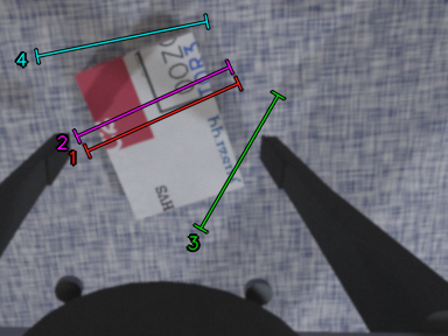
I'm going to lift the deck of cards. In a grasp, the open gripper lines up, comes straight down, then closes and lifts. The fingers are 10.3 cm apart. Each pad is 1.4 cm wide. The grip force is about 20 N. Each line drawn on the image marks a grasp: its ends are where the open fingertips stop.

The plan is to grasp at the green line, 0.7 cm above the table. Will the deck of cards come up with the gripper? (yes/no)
no
